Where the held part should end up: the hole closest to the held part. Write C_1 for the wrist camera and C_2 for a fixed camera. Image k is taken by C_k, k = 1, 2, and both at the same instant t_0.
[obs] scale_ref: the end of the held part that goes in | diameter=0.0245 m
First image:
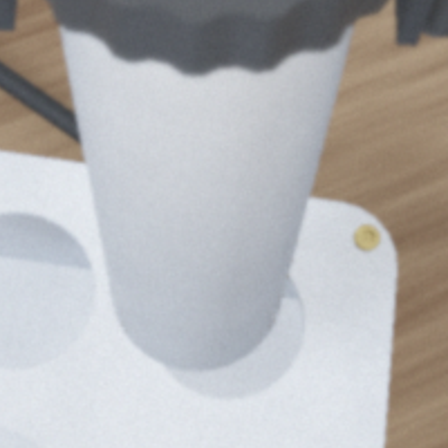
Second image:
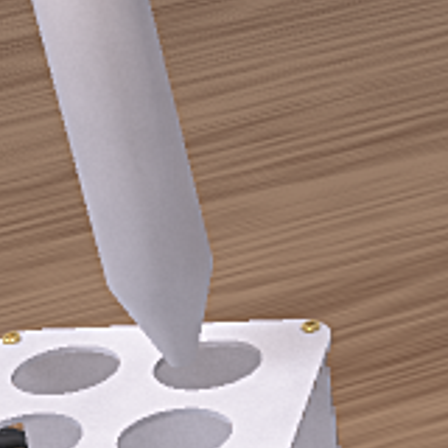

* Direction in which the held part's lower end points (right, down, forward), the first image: [-0.03, 0.40, 0.92]
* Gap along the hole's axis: 2 mm
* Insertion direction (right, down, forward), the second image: [0.10, 0.87, 0.48]

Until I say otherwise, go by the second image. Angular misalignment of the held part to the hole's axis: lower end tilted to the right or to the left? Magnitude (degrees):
Right, 4°

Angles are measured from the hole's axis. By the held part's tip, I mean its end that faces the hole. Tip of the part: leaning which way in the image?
Right
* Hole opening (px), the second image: (207, 364)
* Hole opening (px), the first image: (226, 319)

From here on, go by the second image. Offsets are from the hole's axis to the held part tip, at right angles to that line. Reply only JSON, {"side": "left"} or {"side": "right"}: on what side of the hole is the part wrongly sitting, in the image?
{"side": "left"}

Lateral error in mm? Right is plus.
-5 mm
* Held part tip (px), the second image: (183, 362)
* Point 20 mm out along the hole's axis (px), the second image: (194, 286)
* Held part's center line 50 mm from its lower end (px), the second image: (130, 156)
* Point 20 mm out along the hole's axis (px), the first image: (243, 294)

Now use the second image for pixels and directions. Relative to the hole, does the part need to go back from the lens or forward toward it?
Back from the lens, 1 mm.
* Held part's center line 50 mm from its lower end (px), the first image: (199, 219)
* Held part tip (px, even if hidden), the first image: (195, 326)
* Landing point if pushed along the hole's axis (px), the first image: (194, 328)
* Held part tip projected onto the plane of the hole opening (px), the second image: (184, 369)

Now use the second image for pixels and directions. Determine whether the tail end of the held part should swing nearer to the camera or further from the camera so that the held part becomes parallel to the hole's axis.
Nearer

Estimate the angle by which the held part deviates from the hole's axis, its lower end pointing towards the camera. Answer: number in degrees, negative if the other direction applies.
6

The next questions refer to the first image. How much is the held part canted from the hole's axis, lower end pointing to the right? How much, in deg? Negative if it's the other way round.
5
